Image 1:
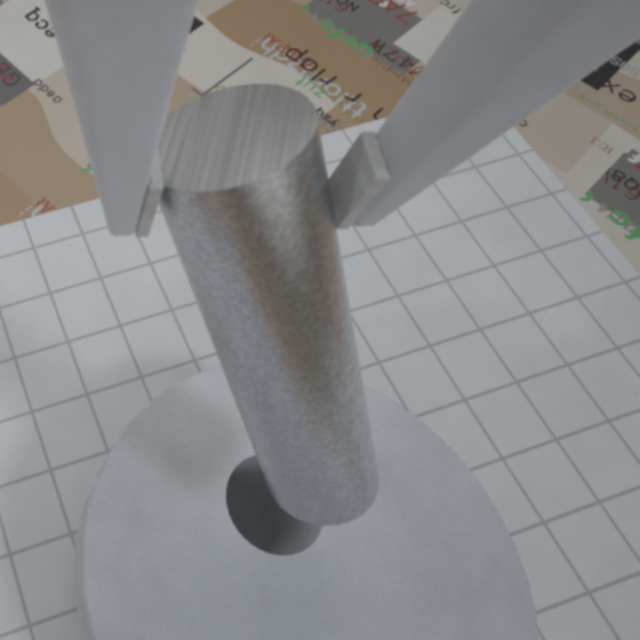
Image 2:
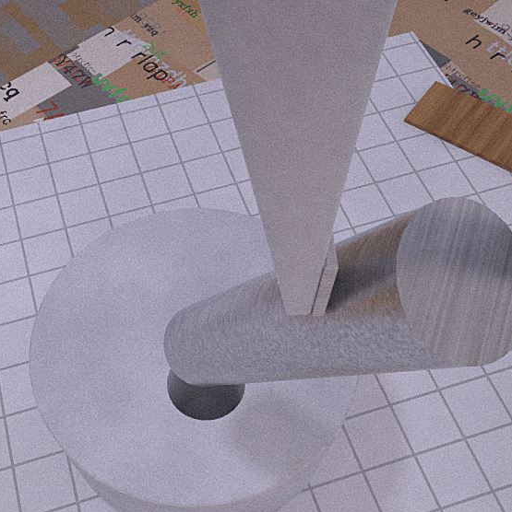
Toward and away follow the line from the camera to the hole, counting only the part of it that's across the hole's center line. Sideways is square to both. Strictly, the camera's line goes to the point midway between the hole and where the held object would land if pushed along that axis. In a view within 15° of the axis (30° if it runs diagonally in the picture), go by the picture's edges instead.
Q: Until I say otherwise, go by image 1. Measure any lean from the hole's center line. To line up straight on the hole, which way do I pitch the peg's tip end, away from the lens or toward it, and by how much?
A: Toward the lens, 16°
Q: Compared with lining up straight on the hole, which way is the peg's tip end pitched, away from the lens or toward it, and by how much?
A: Away from the lens, 16°
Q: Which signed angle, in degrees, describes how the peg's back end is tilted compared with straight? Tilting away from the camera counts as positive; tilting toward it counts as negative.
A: -16°
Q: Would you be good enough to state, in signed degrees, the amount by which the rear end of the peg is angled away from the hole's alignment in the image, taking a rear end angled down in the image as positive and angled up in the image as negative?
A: -26°
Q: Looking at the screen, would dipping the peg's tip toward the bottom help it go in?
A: No
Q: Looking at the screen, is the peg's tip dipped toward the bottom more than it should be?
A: Yes
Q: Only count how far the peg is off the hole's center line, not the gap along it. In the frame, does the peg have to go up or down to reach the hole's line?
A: It has to go down in the frame.
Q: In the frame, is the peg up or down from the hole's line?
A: It's up from the line in the frame.
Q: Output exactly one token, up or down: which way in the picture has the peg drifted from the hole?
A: up
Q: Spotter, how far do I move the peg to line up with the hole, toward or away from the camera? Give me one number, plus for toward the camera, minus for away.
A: +1.1 mm
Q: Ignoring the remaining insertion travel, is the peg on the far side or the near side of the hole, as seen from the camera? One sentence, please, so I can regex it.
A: It is on the far side.
